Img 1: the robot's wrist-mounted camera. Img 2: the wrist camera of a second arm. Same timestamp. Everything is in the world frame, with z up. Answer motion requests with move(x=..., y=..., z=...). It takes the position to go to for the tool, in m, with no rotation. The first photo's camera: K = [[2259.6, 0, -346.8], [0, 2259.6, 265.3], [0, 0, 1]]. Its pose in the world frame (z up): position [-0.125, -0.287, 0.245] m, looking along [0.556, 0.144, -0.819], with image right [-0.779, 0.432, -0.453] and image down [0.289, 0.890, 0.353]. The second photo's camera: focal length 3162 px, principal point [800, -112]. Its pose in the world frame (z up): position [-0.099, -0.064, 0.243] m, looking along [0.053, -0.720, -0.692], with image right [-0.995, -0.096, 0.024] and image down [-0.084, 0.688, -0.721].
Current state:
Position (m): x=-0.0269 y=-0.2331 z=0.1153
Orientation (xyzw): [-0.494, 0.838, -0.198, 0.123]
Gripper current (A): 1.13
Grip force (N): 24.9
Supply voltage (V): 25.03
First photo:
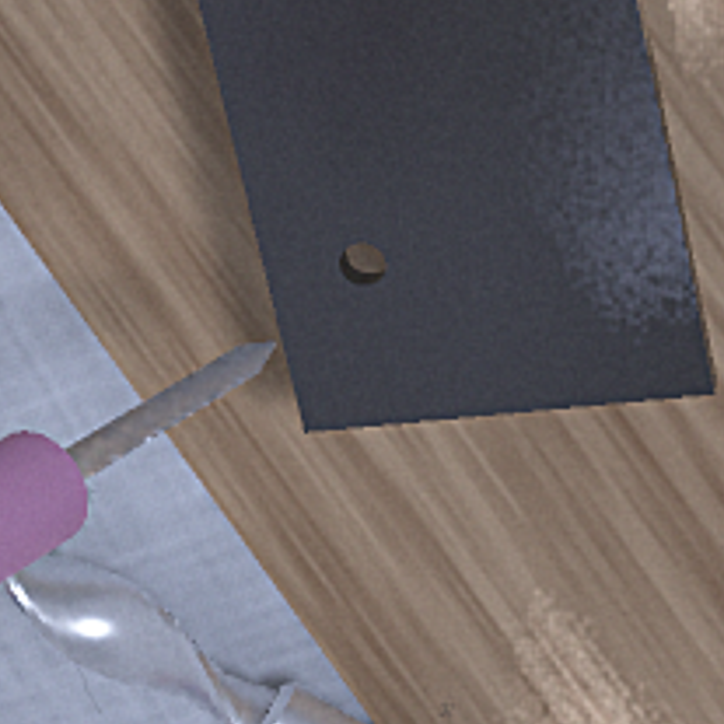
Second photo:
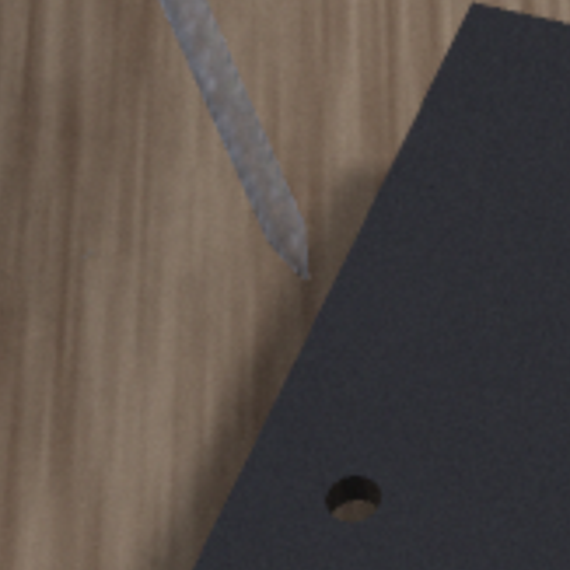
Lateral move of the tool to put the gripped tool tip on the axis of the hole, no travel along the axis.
move(x=-0.0294, y=-0.2305, z=0.1153)
